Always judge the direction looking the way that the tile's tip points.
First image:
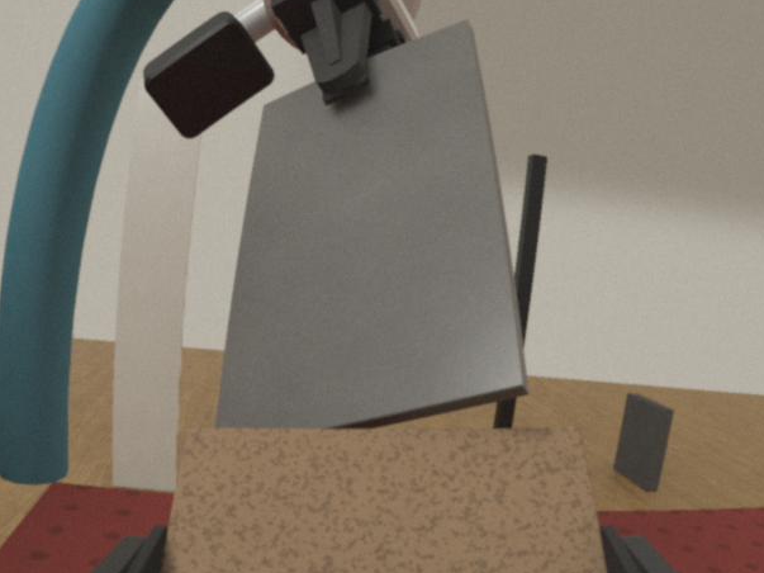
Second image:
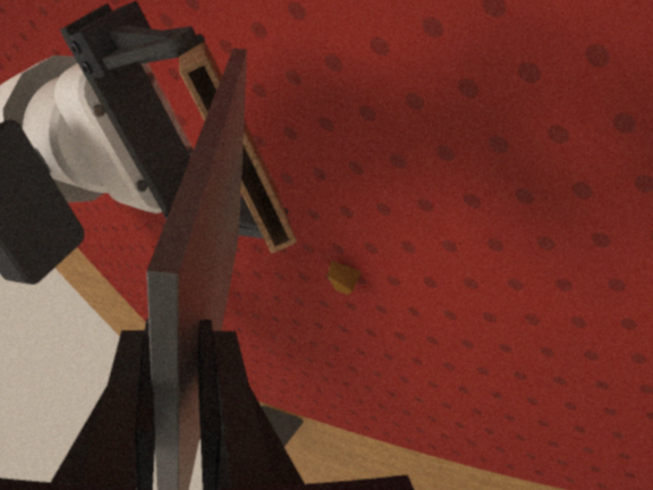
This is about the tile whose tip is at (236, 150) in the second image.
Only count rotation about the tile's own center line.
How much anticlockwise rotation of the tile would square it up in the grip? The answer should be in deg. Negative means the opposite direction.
0
